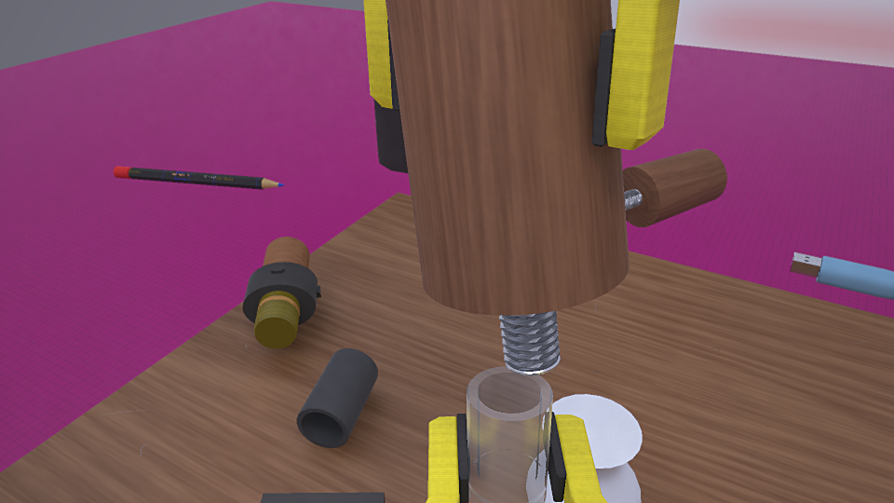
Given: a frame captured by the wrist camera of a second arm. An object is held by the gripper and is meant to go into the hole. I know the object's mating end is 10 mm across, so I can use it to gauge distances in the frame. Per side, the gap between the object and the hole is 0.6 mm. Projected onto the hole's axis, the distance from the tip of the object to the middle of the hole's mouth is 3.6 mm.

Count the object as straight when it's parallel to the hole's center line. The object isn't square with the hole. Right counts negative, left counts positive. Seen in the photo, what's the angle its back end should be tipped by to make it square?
-7°
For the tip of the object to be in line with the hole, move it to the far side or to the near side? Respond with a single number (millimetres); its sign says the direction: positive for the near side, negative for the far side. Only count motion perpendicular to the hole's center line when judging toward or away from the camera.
4
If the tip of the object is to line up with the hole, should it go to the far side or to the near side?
near side
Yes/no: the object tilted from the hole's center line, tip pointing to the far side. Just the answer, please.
no
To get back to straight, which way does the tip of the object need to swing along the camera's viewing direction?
Away from the camera
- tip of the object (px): (532, 361)
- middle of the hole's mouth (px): (509, 392)
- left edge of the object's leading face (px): (505, 362)
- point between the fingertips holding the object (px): (499, 121)
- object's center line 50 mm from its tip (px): (503, 69)
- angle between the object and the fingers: 8 degrees
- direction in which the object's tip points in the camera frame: [0.14, 0.93, 0.35]
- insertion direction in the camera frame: [0.03, 0.90, 0.44]
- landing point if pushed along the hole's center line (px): (531, 378)
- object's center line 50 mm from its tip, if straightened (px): (546, 70)
